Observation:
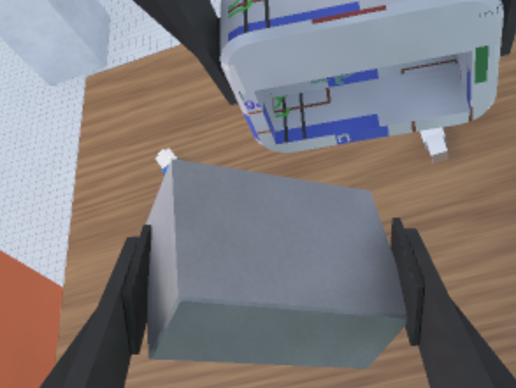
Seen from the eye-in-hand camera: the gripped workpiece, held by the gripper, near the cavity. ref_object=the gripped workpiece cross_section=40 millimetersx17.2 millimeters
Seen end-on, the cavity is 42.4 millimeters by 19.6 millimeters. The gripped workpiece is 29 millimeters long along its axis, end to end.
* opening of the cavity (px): [366, 101]
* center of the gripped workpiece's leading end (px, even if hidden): [260, 204]
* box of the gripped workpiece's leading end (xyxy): [149, 158, 366, 241]
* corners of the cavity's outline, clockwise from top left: [253, 91], [472, 50], [470, 111], [276, 144]
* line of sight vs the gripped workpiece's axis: 50°
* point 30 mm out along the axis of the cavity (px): [388, 234]
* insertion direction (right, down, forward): [-0.05, -0.81, 0.58]
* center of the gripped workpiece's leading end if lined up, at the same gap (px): [379, 183]
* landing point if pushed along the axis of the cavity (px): [257, 123]
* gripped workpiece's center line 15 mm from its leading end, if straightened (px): [263, 277]

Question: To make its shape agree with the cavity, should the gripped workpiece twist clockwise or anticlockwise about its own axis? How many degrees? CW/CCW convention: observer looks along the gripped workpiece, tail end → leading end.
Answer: 36° anticlockwise

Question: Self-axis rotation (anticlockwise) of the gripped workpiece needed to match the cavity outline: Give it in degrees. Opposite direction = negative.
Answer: 36

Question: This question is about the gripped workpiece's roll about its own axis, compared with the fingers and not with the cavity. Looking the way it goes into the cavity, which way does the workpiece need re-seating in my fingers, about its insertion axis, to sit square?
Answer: Counterclockwise

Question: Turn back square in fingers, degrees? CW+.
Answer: -22°

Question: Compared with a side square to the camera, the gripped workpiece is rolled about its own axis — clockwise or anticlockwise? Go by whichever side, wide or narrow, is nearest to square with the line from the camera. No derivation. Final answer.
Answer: clockwise

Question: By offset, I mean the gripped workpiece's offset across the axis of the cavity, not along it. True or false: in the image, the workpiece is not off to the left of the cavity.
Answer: False

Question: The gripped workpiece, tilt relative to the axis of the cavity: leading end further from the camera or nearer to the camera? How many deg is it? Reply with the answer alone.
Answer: 11° further

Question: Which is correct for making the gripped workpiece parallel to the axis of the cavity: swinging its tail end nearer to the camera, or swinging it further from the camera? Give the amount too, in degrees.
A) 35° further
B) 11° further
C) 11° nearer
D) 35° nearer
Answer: B

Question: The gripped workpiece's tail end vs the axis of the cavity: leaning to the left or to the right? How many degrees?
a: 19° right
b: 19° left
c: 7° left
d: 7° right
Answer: d

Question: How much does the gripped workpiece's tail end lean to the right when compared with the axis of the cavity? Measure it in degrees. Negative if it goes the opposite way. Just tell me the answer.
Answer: 7

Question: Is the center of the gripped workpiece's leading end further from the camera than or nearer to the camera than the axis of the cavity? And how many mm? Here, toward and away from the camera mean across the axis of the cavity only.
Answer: 3.6 mm further

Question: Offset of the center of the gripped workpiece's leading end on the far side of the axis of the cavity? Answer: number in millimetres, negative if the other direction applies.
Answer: 3.6
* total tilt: 13°
